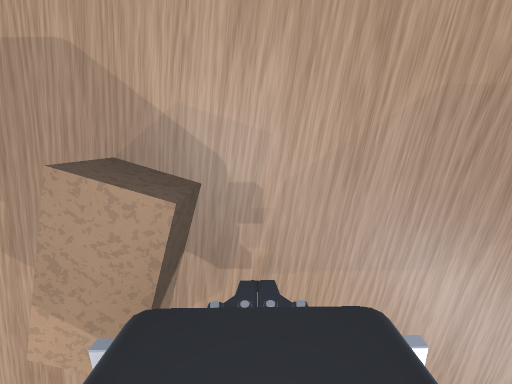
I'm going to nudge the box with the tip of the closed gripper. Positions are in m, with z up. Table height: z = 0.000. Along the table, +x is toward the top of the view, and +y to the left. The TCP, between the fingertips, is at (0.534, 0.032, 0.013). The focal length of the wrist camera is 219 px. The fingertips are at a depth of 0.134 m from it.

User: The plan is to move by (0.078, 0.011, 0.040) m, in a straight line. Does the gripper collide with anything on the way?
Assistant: No.

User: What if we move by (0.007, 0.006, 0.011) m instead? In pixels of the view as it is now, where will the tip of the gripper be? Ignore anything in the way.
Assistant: (246, 290)
